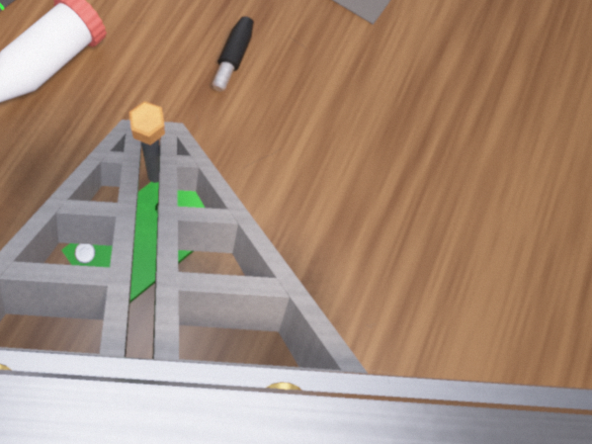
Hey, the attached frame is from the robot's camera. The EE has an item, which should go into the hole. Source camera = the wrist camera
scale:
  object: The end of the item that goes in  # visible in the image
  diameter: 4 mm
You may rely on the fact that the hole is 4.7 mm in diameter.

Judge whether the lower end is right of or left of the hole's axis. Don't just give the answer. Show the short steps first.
Lower end at [155, 175], hole at [162, 208]
Gap along the axis ≈ 40.1 mm
Pushed straight in, it lands at [152, 207]
Its miss has a component of 9.8 px left
Scale that way ≈ 3.04 px/mm
Offset = 9.8 / 3.04 = 3.2 mm
Final answer: Left
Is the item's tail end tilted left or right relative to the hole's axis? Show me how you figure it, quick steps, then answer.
Lower end at [155, 175]
30 mm back along its center line: [149, 137]
If it were straight, that would be at [158, 138]
The difference has a component of 9.2 px left
At about 4.72 px/mm, that's 9.2 / 4.72 = 1.9 mm
Its tail end leans asin(1.9 / 30) = 4° that way, so its lower end points right
Final answer: Left
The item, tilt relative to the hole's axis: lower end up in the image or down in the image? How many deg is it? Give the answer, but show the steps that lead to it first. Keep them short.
Lower end at [155, 175]
30 mm back along its center line: [149, 137]
If it were straight, that would be at [158, 138]
The difference has a component of 0.8 px up in the image
At about 4.47 px/mm, that's 0.8 / 4.47 = 0.2 mm
Its tail end leans asin(0.2 / 30) = 0° that way
Final answer: 0°
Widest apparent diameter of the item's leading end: 12 px
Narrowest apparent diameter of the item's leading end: 12 px
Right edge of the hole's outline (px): [169, 208]
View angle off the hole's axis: 12°
